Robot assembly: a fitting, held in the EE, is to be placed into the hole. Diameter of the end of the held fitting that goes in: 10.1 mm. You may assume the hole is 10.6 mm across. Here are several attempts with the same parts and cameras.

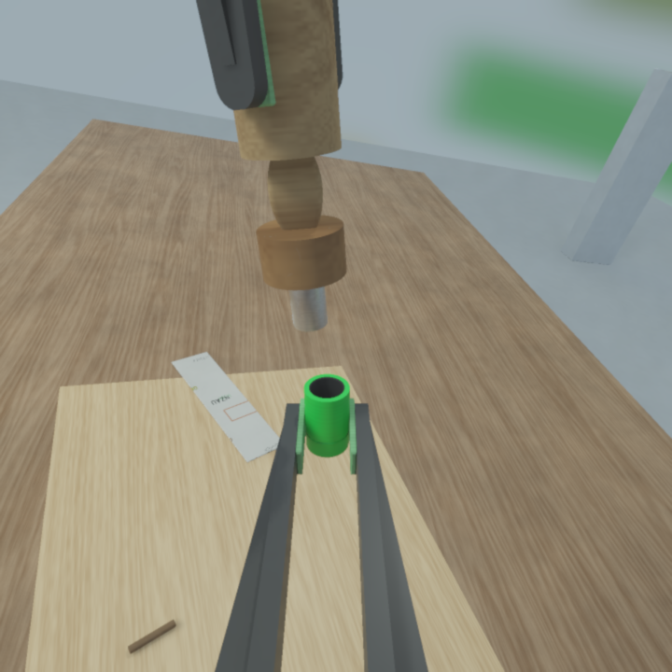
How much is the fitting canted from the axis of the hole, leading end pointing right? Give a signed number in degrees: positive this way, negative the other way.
4

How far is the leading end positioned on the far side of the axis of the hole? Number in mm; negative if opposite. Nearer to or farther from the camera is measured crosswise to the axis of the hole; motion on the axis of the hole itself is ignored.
1
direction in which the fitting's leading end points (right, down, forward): [0.07, 0.87, 0.48]

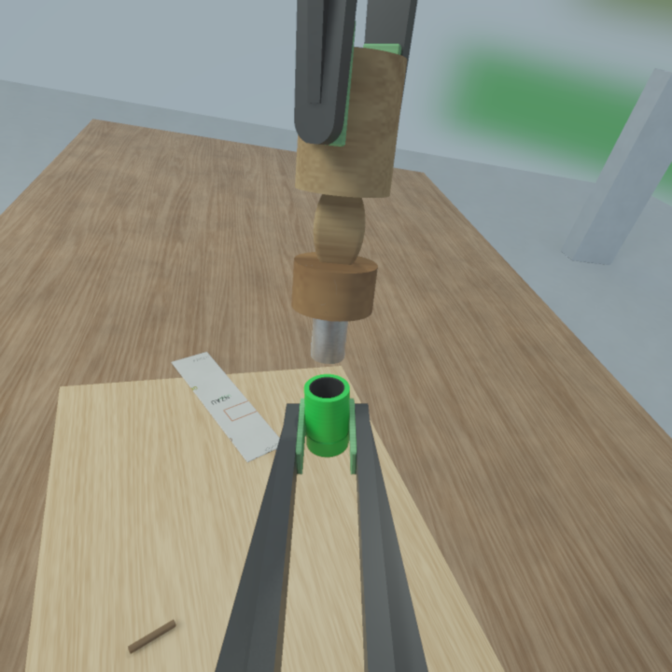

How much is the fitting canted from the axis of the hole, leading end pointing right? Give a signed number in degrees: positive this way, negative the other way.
-5

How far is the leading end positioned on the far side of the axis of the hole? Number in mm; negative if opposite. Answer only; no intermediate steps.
-3
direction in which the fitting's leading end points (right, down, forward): [-0.09, 0.92, 0.38]

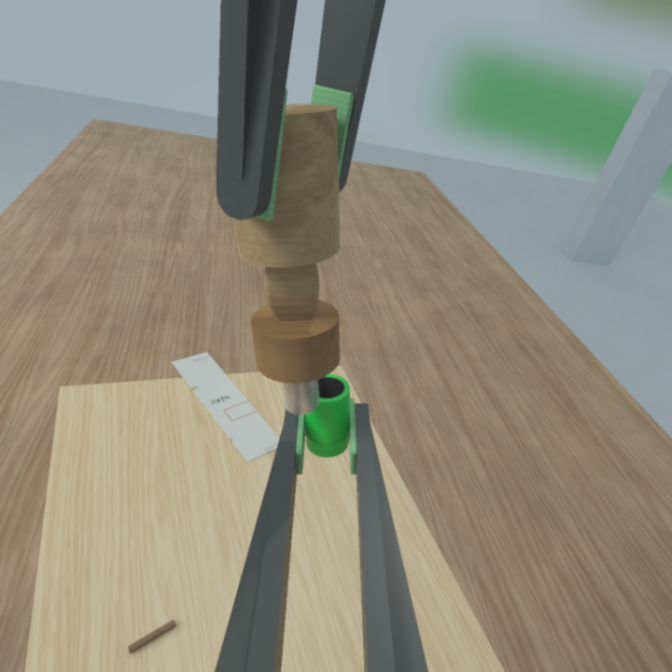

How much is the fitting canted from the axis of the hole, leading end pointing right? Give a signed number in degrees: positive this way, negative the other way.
2

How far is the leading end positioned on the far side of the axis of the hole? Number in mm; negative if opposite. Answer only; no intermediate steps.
-11
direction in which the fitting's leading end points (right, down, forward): [0.03, 0.87, 0.50]

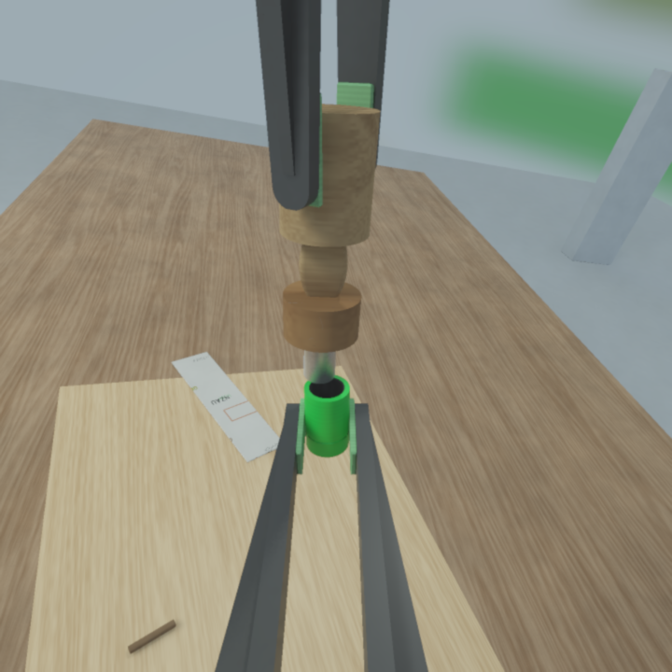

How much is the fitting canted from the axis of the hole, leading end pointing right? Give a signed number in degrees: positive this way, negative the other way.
-3

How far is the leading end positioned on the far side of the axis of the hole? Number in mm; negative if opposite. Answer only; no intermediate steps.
5
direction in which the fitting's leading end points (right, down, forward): [-0.05, 0.87, 0.50]

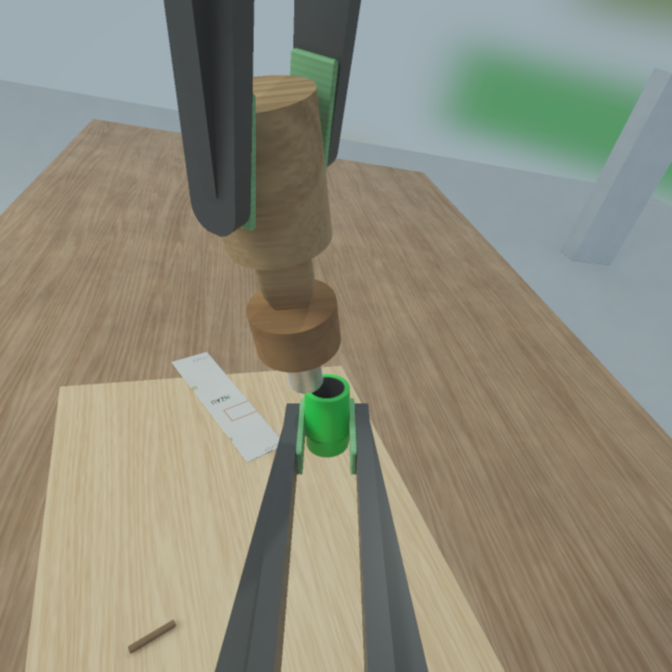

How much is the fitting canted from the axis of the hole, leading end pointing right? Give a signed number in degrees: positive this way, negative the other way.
6

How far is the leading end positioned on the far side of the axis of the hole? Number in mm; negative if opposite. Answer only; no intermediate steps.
-8
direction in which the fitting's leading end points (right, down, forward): [0.09, 0.74, 0.66]

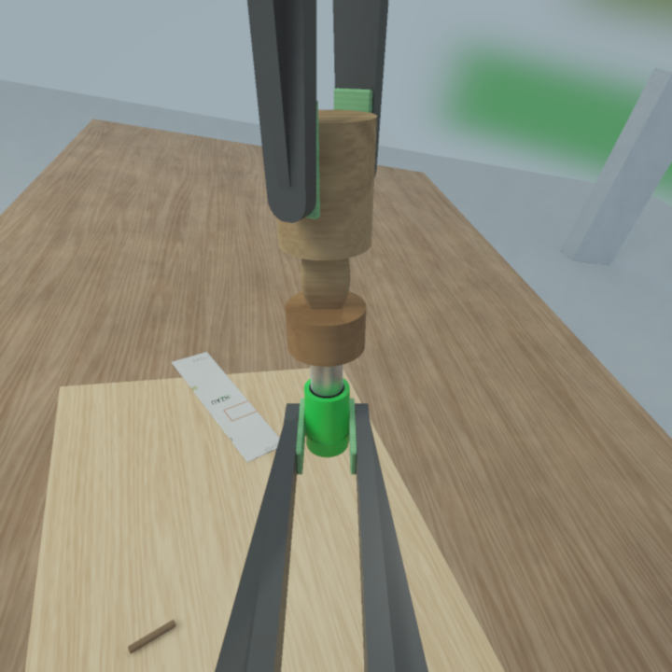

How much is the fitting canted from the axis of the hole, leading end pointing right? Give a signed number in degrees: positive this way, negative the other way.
0

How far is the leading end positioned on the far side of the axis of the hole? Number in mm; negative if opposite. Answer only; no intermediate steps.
0
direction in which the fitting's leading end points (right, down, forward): [0.00, 0.86, 0.52]

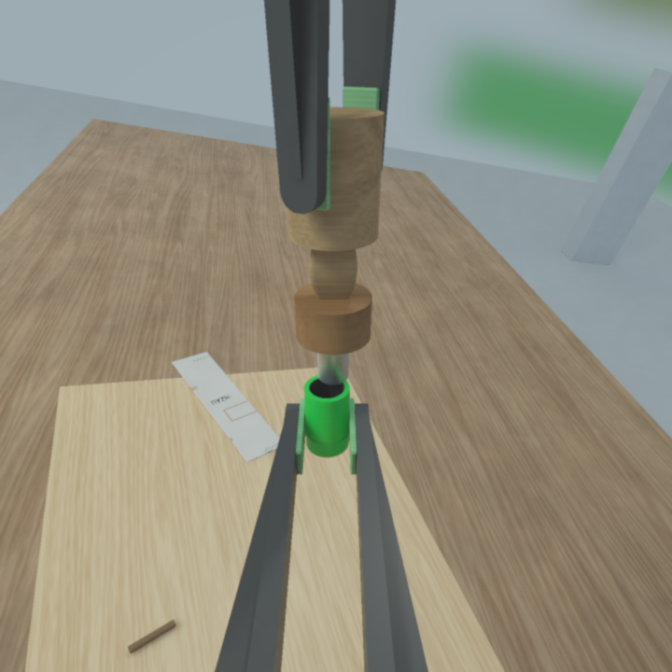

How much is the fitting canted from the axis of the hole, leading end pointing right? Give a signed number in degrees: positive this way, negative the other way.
0

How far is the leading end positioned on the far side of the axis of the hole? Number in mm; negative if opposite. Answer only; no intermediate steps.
6
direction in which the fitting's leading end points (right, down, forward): [0.00, 0.86, 0.51]

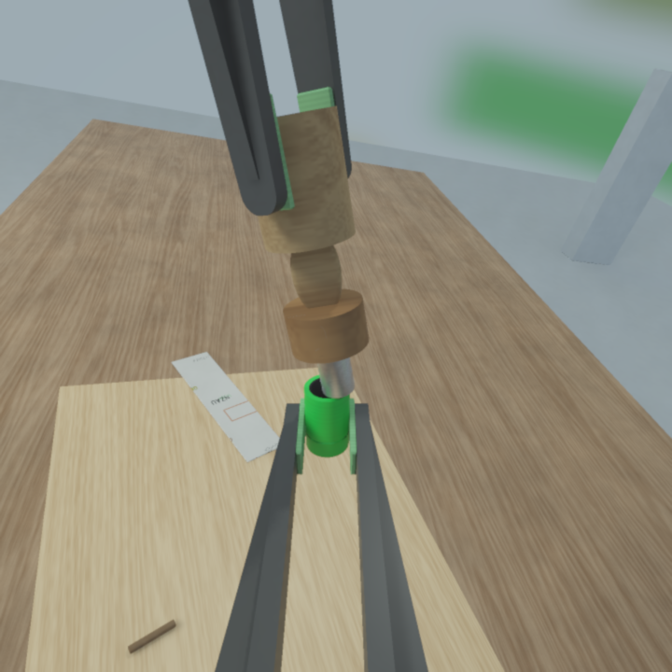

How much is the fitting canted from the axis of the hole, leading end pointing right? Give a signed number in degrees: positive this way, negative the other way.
9

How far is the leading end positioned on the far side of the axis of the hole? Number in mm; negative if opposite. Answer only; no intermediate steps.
-3
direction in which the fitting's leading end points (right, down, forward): [0.17, 0.89, 0.41]
